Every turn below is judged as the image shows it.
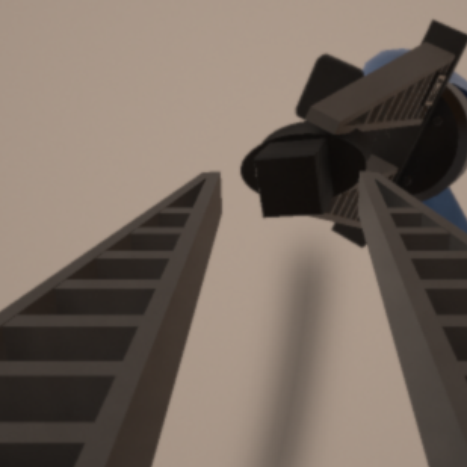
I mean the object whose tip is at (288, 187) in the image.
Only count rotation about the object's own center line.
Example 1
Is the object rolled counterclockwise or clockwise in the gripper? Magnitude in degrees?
counterclockwise, 30°
